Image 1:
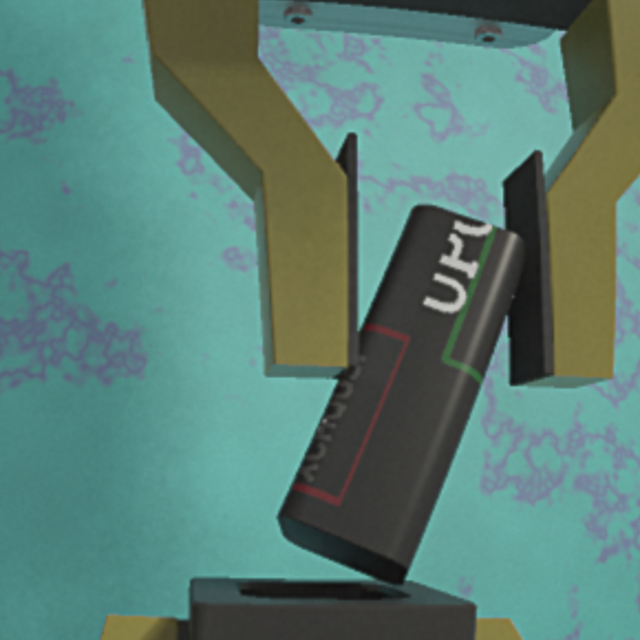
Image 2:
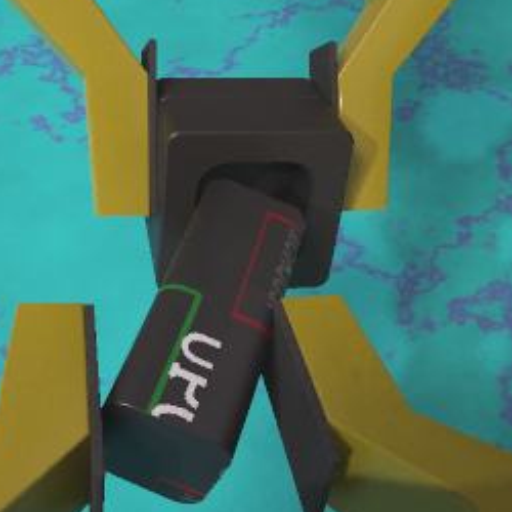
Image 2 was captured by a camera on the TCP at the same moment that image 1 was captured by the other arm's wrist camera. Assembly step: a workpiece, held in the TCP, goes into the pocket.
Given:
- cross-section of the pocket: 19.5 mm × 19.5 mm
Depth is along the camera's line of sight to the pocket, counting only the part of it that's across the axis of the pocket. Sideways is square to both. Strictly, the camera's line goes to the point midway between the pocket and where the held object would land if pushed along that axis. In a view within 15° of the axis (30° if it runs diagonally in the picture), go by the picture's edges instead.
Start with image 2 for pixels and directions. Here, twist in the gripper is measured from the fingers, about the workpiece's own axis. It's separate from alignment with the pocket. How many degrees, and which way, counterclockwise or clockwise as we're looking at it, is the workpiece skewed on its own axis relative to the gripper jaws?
12 degrees clockwise

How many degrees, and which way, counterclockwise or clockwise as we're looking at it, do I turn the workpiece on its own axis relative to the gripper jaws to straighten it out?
12 degrees counterclockwise

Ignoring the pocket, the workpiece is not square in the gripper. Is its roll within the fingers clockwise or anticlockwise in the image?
Clockwise

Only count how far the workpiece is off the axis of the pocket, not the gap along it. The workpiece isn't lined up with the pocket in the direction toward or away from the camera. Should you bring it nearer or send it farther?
Farther

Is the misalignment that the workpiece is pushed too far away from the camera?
No

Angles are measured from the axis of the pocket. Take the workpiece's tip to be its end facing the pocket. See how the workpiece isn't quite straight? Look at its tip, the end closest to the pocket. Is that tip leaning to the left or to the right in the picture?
Right

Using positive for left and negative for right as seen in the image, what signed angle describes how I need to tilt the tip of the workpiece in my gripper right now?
26°

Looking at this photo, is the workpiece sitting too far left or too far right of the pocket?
It's sitting too far left.

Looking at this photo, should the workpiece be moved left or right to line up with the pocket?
It should be moved right.

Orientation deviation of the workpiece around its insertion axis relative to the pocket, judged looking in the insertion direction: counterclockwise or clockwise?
clockwise

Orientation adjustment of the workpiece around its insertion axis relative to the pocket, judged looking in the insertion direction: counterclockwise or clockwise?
counterclockwise
